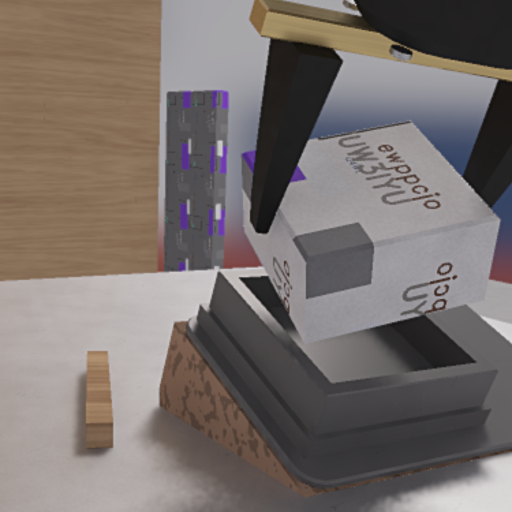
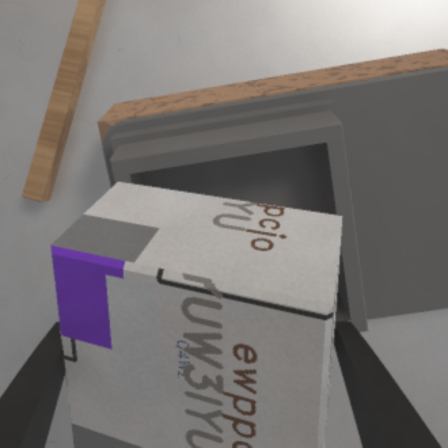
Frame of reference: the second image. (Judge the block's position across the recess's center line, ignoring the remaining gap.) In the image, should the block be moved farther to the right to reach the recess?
Yes
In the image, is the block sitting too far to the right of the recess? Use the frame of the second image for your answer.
No
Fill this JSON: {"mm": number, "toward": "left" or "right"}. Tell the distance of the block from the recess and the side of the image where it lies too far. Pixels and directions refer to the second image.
{"mm": 5.7, "toward": "left"}
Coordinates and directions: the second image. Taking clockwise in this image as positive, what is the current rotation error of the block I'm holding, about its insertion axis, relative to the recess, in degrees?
+10°
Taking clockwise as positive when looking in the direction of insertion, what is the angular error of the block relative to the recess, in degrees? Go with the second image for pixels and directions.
10°
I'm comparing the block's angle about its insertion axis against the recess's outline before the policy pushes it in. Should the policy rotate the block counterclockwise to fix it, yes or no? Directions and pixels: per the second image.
Yes.
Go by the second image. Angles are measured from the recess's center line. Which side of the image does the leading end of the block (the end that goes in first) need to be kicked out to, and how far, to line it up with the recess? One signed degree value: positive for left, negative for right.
18°
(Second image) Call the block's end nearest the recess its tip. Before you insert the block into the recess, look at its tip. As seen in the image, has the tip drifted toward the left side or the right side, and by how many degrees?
The right side, 18 degrees
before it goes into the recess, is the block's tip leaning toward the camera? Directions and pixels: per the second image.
yes
